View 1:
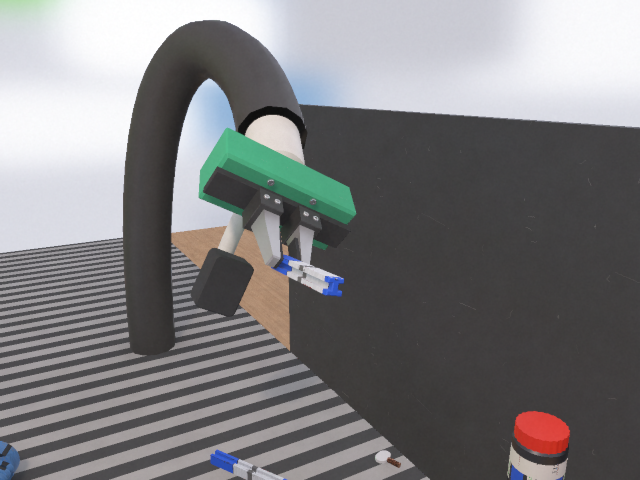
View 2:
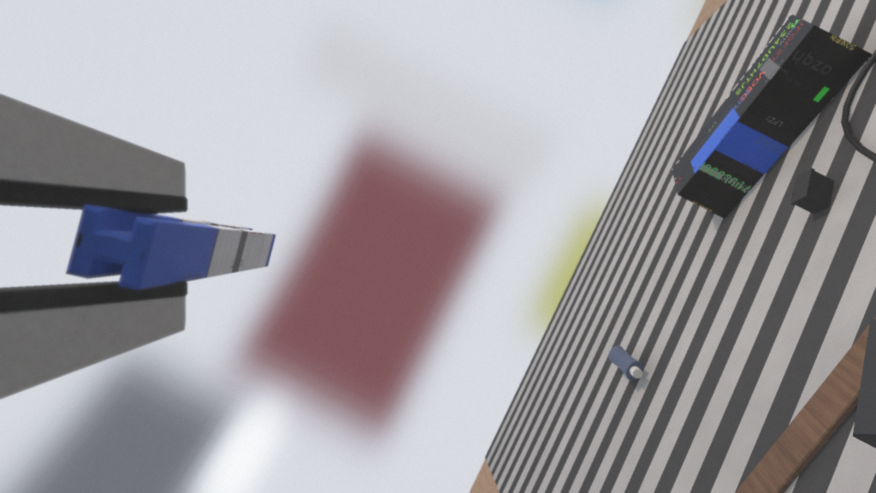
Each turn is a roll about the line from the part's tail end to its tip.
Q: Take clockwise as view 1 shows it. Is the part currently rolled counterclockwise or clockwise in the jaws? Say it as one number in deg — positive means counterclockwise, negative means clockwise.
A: 14
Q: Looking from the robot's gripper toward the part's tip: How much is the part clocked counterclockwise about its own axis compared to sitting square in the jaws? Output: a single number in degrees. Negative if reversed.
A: -14
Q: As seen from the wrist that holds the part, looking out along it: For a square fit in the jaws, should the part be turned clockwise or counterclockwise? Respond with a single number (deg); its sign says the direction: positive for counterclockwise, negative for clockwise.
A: 14
